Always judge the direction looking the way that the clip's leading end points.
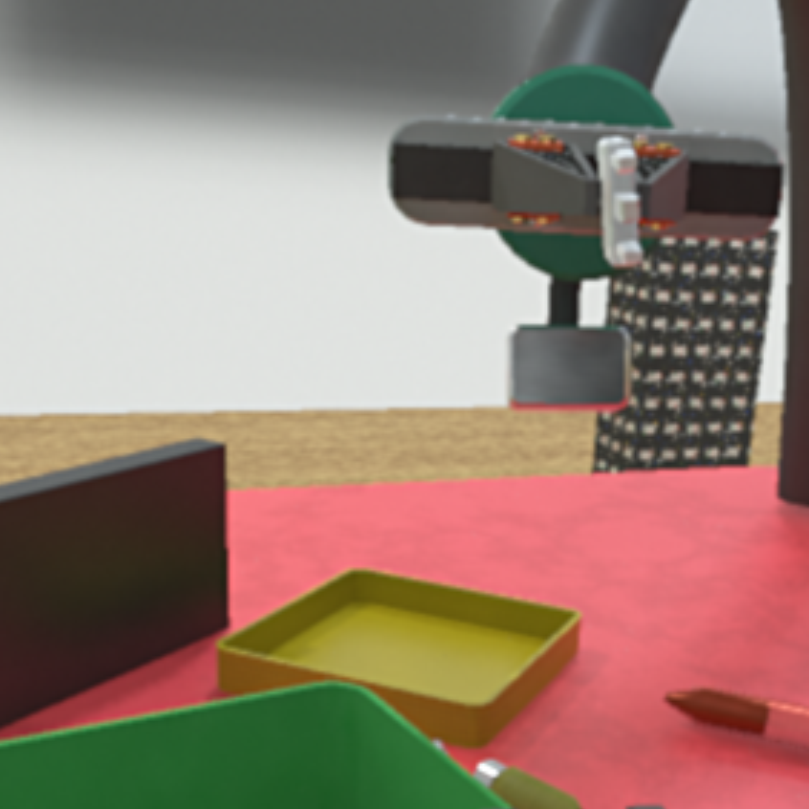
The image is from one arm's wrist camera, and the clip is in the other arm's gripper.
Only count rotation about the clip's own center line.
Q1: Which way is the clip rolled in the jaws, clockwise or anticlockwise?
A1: clockwise
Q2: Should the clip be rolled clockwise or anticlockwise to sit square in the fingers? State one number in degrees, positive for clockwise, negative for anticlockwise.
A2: -7
